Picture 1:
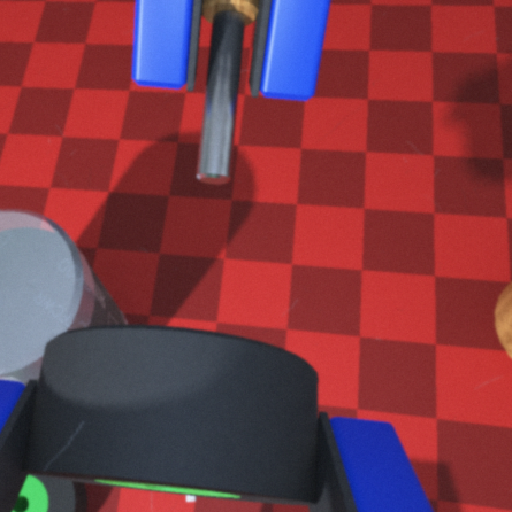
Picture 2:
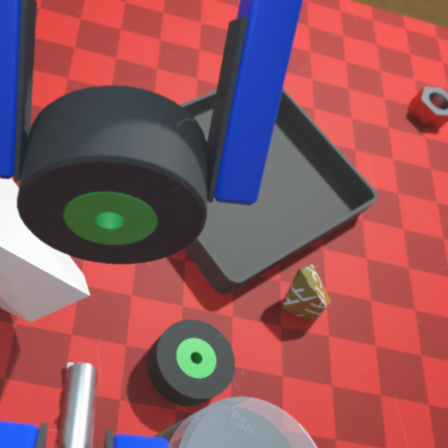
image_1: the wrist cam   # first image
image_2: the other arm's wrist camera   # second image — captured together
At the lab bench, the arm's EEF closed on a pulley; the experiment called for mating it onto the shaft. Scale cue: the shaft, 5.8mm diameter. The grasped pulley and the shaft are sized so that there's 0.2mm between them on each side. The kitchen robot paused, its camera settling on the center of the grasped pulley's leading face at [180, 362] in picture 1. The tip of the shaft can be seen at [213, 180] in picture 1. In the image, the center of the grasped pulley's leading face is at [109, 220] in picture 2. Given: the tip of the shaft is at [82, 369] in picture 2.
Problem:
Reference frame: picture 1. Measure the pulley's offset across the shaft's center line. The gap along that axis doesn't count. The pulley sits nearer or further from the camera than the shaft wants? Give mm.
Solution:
Nearer, 11.0 mm.

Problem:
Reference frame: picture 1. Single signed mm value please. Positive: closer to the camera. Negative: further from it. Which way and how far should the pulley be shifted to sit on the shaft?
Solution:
-11.0

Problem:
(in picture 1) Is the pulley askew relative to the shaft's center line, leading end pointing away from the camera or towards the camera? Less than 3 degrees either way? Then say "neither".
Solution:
Away
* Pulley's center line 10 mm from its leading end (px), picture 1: [173, 431]
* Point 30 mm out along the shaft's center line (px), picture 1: [195, 356]
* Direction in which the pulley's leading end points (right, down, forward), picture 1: [0.11, -0.92, 0.38]
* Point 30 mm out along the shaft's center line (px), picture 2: [94, 258]
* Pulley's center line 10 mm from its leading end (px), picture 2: [113, 182]
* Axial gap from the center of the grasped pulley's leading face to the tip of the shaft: 30.5 mm
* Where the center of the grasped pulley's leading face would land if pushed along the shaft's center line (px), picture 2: [100, 335]
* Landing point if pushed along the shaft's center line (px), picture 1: [200, 163]
